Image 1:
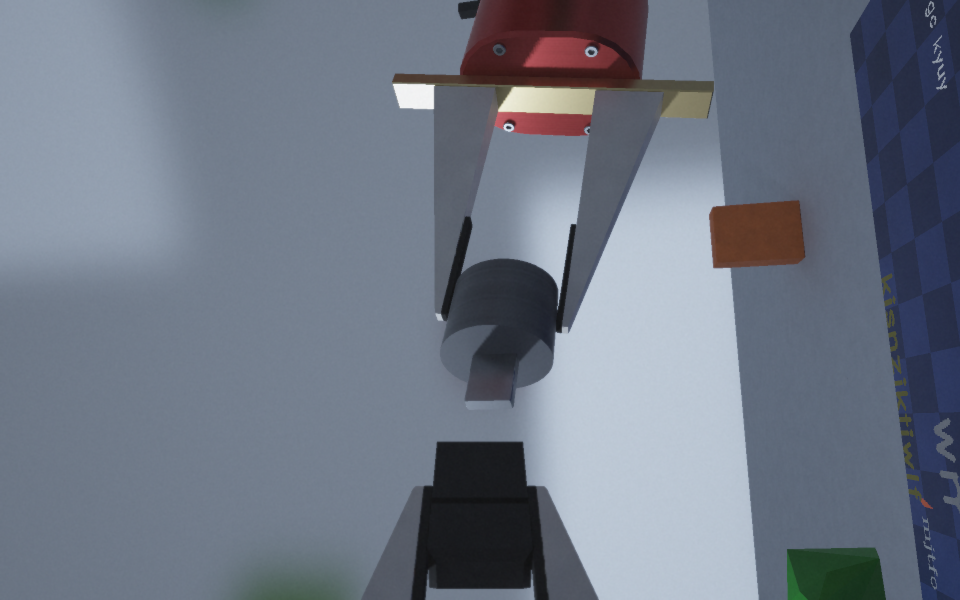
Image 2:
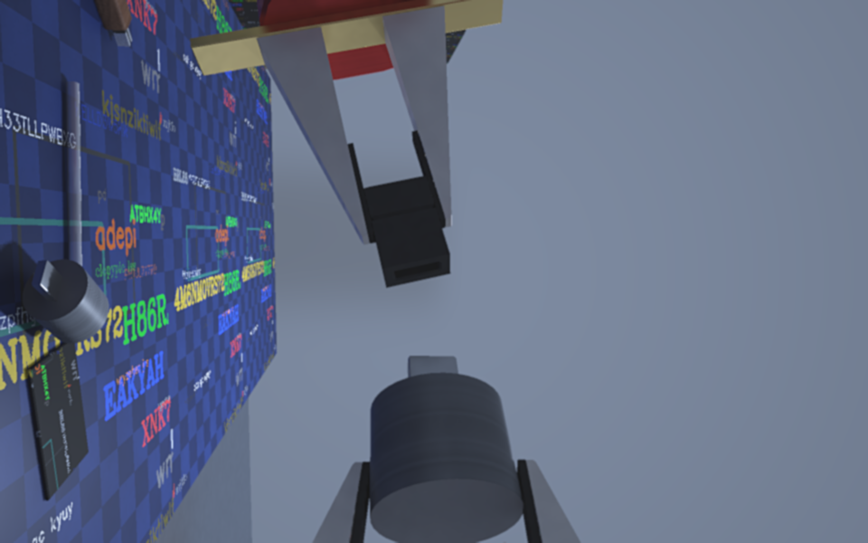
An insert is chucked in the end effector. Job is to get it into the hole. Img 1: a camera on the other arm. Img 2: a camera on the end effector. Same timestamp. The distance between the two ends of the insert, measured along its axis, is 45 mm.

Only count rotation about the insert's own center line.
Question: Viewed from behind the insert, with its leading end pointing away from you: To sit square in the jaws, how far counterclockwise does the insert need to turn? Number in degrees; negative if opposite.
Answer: 8
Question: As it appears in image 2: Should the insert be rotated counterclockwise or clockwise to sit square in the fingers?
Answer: counterclockwise
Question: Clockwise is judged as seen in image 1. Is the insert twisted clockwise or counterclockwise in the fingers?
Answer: counterclockwise
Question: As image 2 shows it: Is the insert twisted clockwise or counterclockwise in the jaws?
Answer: clockwise
